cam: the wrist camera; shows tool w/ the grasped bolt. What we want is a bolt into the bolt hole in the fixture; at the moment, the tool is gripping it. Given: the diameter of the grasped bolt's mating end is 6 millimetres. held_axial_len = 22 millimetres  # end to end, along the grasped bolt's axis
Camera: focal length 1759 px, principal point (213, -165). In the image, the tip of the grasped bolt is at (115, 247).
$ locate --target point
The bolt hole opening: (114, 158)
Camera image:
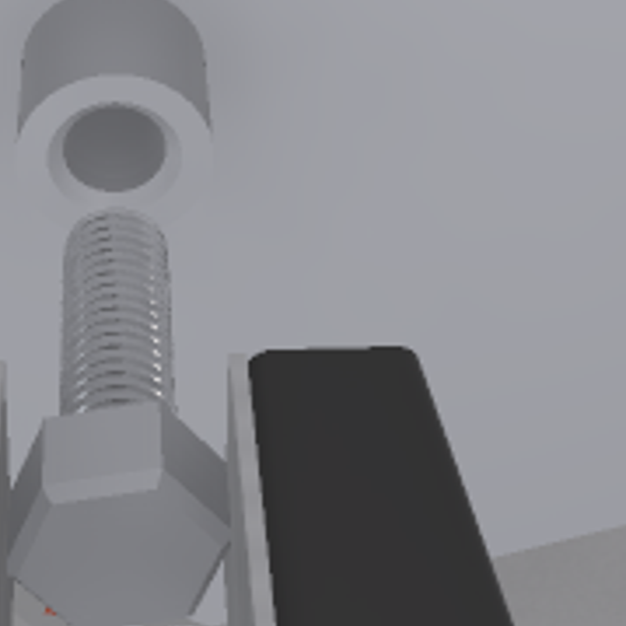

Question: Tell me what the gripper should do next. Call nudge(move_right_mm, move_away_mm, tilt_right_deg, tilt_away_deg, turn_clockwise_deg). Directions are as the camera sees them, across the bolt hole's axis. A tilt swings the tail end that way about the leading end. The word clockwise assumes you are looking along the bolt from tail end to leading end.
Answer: nudge(0.0, -0.1, 0, 0, 0)
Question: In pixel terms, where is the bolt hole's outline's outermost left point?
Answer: (62, 159)
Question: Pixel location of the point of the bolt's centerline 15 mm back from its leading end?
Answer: (118, 442)
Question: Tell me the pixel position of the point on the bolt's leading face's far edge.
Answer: (116, 288)
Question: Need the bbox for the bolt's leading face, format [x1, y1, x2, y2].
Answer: [64, 206, 166, 288]
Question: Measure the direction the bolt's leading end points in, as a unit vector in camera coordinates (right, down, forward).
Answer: [-0.06, -0.42, 0.90]
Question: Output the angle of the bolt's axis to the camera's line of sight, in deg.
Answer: 38
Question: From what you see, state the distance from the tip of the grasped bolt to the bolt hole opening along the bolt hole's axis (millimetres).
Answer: 8
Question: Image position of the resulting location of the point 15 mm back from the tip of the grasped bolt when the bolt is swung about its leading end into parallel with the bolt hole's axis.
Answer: (118, 442)
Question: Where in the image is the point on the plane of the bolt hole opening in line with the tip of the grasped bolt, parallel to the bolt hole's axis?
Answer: (114, 159)
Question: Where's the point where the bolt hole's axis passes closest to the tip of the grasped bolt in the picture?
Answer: (115, 247)
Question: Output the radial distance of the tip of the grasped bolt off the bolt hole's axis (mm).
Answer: 0
